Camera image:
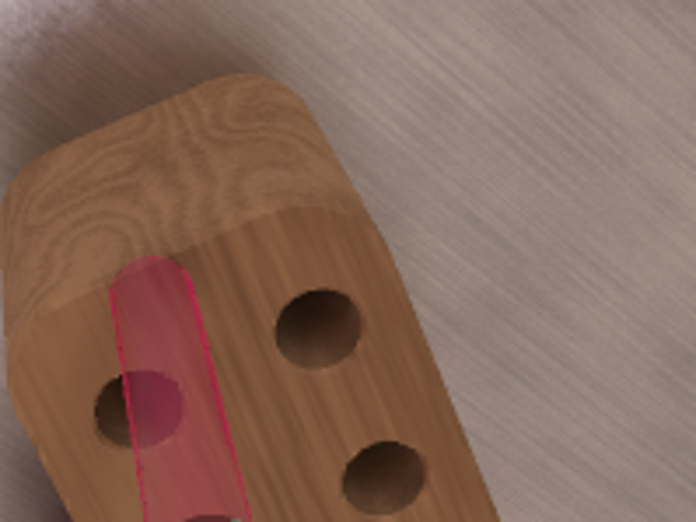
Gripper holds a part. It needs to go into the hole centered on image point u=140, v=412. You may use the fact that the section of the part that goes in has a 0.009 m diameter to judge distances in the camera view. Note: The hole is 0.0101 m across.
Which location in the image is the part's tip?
[151, 289]
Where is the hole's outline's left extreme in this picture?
[96, 422]
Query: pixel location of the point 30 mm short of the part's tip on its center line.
[185, 456]
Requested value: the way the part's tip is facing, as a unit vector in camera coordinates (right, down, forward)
[-0.16, -0.36, 0.92]
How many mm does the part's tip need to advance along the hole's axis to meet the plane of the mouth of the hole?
3 mm
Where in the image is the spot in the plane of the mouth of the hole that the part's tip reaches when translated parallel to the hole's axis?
[148, 277]
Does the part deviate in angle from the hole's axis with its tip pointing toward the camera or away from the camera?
toward
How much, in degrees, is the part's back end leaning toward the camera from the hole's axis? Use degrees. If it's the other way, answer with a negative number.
-2.6
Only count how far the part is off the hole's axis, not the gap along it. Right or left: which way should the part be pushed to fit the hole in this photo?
It should be pushed to the left.
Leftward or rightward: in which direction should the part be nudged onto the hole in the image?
Leftward
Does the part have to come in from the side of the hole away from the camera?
No
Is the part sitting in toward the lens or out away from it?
in
